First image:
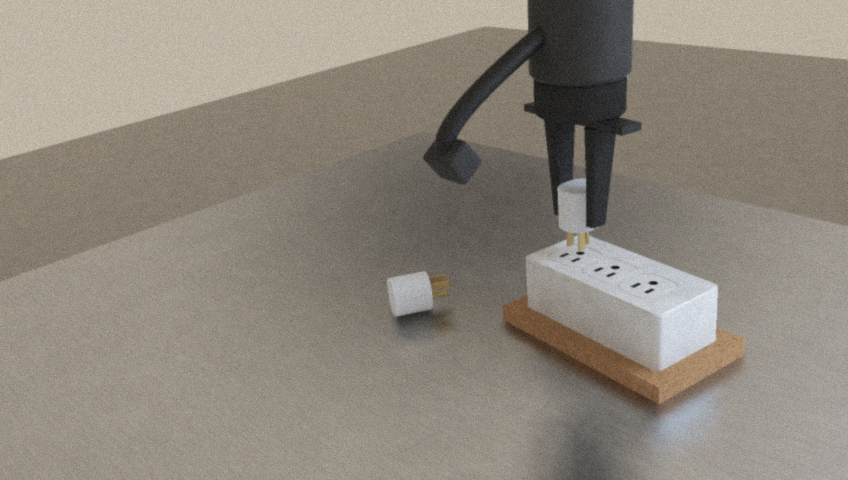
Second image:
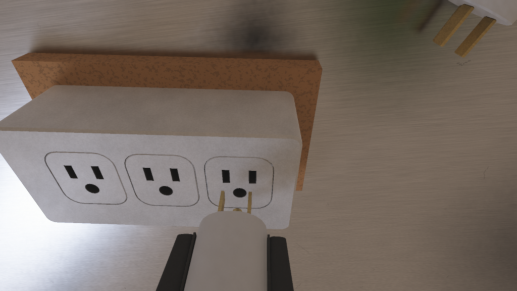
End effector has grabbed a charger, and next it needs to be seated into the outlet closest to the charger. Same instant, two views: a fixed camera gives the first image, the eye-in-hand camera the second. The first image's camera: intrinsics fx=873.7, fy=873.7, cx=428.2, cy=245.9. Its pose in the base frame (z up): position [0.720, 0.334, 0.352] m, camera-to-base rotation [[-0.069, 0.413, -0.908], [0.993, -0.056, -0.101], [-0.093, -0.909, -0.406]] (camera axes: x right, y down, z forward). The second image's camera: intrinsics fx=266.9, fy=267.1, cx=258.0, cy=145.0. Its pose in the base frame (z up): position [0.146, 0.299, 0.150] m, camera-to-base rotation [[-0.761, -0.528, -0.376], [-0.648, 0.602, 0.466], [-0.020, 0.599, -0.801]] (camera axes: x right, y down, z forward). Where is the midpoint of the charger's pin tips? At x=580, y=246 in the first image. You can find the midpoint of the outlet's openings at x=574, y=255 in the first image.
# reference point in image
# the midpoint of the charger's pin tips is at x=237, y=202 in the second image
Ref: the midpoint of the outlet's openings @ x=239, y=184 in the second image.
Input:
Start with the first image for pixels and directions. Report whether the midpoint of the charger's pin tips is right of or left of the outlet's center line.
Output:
Right
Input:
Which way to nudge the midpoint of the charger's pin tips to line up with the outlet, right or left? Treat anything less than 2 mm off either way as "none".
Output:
Left
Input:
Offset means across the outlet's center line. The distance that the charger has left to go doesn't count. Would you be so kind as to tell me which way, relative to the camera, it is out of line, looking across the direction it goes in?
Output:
Away from the camera
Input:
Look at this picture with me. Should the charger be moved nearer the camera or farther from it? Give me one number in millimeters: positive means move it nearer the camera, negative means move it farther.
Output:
+3.4 mm
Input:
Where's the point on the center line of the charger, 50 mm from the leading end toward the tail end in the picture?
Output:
x=579, y=186
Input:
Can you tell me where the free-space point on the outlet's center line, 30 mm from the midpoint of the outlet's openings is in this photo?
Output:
x=573, y=220
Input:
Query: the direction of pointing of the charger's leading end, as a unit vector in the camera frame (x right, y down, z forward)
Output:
[0.09, 0.91, 0.41]
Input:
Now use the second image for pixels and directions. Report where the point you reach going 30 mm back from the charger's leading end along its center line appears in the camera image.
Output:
x=230, y=261
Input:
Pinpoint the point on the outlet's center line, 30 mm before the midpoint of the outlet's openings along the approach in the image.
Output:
x=233, y=238
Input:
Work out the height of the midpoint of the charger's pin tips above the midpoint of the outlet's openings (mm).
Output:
6.4 mm
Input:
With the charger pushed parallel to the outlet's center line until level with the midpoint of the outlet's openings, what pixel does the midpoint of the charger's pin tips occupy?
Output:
x=238, y=192
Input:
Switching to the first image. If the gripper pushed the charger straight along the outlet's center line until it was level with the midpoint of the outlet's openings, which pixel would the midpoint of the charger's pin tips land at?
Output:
x=581, y=253
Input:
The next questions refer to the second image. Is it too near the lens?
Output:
No
